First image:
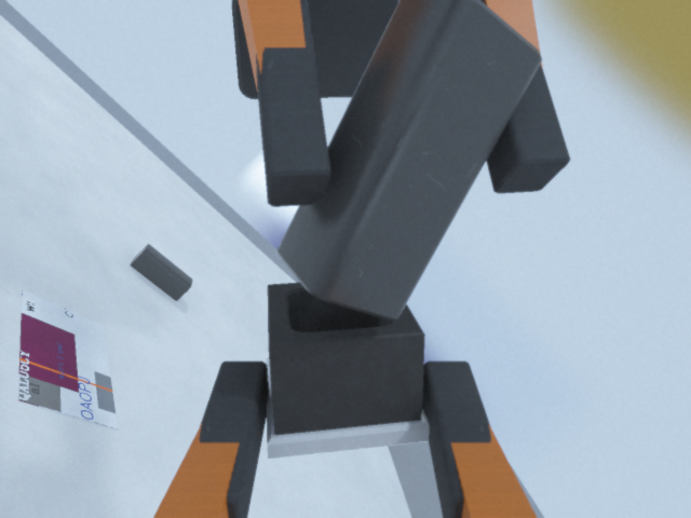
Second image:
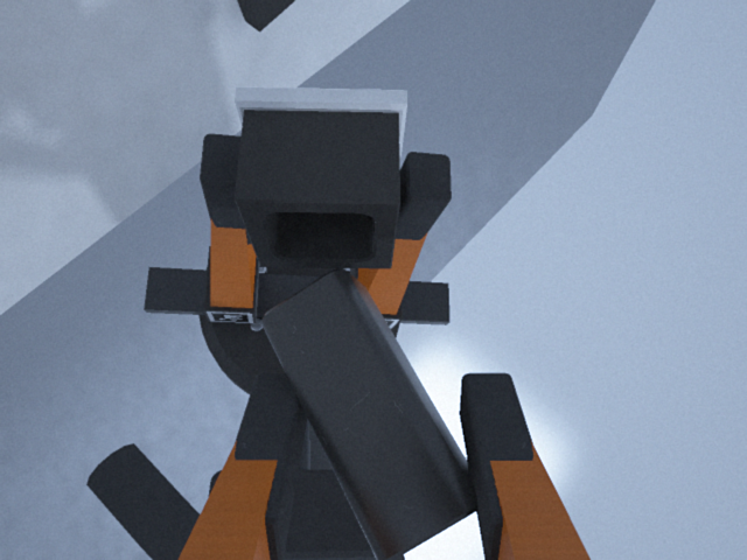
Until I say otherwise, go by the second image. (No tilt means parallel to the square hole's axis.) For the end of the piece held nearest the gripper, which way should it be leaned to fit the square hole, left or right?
left

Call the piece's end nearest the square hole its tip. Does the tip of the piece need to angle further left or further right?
Further right

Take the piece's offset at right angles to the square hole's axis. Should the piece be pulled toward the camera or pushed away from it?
pulled

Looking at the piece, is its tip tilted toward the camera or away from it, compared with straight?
away

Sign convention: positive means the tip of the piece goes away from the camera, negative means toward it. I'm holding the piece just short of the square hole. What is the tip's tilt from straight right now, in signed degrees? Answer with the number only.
5

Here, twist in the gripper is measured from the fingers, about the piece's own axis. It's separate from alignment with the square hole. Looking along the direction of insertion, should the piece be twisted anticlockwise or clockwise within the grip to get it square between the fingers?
clockwise

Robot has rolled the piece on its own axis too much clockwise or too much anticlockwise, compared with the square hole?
anticlockwise

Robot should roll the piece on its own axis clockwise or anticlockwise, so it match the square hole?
clockwise

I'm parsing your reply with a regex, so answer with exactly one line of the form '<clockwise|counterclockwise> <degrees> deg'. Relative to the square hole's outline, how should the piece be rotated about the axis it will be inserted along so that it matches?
clockwise 19 deg

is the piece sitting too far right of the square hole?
no

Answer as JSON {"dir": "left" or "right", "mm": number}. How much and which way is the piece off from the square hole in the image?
{"dir": "left", "mm": 1}

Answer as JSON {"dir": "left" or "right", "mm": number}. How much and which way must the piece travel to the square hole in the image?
{"dir": "right", "mm": 1}
